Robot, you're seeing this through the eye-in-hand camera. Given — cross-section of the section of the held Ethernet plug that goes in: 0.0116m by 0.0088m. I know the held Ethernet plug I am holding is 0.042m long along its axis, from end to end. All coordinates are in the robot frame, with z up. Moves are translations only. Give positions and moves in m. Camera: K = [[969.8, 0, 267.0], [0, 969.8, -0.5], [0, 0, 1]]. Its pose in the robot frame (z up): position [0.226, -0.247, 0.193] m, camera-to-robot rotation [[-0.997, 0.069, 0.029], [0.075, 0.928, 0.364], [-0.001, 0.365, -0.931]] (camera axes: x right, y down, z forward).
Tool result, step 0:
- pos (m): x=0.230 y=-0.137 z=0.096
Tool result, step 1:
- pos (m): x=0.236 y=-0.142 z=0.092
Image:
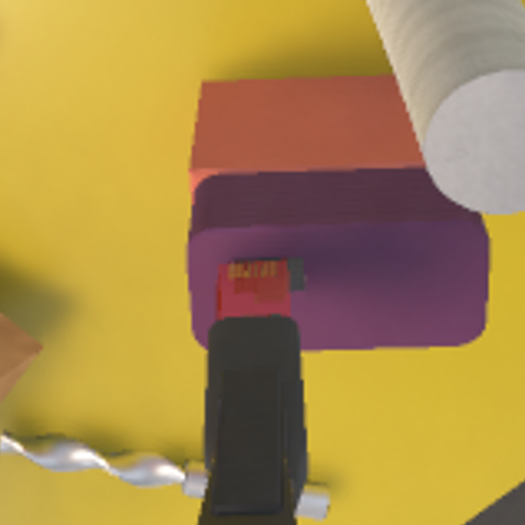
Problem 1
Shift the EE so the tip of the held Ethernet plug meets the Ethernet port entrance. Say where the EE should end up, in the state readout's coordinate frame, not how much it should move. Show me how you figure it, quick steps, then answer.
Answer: Now at x=0.236 y=-0.142 z=0.092
Move by x=-0.002 y=0.001 z=-0.002
x: 0.236 - 0.002 = 0.234
y: -0.142 + 0.001 = -0.141
z: 0.092 - 0.002 = 0.090
Answer: x=0.234 y=-0.141 z=0.090

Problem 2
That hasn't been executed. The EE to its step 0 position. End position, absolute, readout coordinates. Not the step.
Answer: x=0.230 y=-0.137 z=0.096
